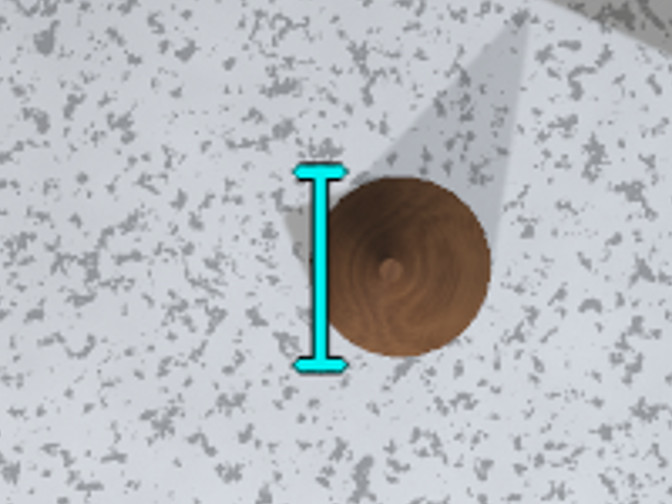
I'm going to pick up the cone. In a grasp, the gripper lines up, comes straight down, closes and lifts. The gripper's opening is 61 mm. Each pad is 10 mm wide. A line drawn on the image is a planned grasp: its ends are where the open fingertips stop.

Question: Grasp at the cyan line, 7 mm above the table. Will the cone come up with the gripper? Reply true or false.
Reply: false
